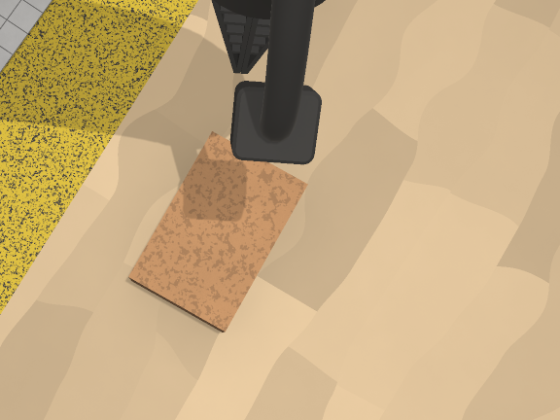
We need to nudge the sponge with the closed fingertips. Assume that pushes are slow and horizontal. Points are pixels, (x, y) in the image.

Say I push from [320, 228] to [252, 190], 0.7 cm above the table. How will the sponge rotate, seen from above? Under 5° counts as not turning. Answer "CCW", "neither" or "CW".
CCW
